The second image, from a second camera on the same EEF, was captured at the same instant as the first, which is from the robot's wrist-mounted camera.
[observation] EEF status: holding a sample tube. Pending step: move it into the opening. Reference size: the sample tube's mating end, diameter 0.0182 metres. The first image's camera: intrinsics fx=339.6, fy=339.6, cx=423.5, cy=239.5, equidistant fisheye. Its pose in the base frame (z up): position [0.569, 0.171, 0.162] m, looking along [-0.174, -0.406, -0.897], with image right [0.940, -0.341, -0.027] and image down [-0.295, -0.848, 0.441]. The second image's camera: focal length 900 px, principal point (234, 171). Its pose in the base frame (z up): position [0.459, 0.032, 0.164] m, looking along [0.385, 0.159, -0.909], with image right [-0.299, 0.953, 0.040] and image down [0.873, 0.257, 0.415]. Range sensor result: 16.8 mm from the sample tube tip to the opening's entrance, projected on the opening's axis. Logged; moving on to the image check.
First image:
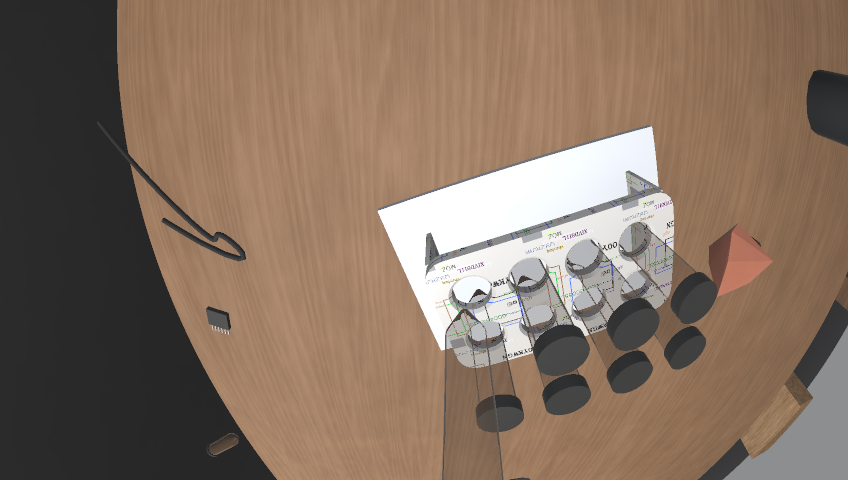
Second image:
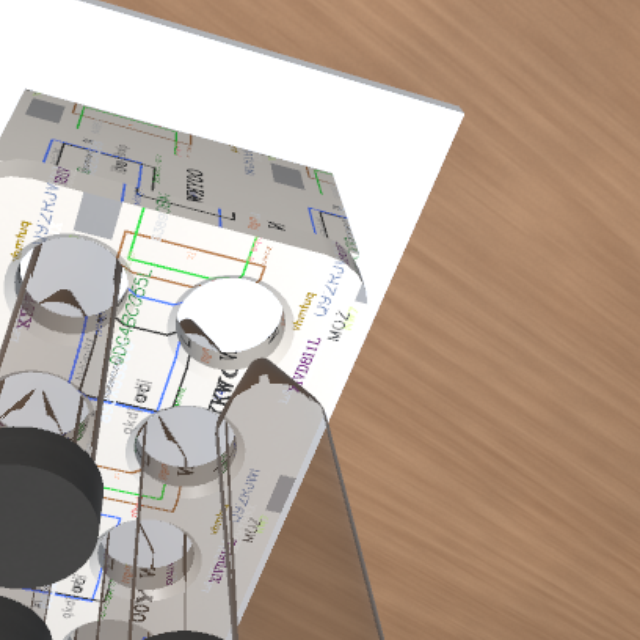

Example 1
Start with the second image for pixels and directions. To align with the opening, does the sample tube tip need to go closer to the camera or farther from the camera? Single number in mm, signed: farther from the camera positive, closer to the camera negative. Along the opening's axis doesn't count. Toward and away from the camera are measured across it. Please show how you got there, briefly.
The second image: tip at (261, 368), opening at (230, 330)
The first image: tip at (464, 312), opening at (472, 295)
Let g be the gap along the axis, d the offset away from the second image's camera, and s the offset to the right in the second image
s ≈ 5.0 mm
In the second image it looks 7.0 mm out along the axis: 0.57 g + 0.82 d - 0.02 s = 7.0
In the first image it looks 7.6 mm out along the axis: 0.59 g - 0.41 d - 0.7 s = 7.6
Solving: g = 16.7 mm, d = -3.0 mm
Answer: 3.0
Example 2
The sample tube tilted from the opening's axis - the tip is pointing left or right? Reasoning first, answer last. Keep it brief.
Tip at (261, 368)
50 mm back along its center line: (302, 608)
If it were straight, that would be at (287, 612)
The difference has a component of 14.4 px right
At about 7.93 px/mm, that's 14.4 / 7.93 = 1.8 mm
Its tail end leans asin(1.8 / 50) = 2° that way, so its tip points left
Answer: Left
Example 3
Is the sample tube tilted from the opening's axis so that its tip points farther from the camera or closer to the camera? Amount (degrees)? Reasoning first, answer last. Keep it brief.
Tip at (261, 368)
50 mm back along its center line: (302, 608)
If it were straight, that would be at (287, 612)
The difference has a component of 2.8 px closer to the camera
At about 5.6 px/mm, that's 2.8 / 5.6 = 0.5 mm
Its tail end leans asin(0.5 / 50) = 1° that way, so its tip points farther from the camera
Answer: Farther, 1°
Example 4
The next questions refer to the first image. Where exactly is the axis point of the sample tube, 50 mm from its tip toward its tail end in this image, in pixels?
(469, 393)
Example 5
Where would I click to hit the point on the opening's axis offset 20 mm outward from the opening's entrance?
(476, 319)
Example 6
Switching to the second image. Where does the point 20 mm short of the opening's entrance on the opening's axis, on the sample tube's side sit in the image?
(235, 396)
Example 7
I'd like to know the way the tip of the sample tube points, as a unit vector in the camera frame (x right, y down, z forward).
[-0.08, -0.40, 0.91]
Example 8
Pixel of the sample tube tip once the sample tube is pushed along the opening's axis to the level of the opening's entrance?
(255, 315)
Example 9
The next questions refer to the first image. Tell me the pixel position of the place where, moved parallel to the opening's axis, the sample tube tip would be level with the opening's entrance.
(462, 292)
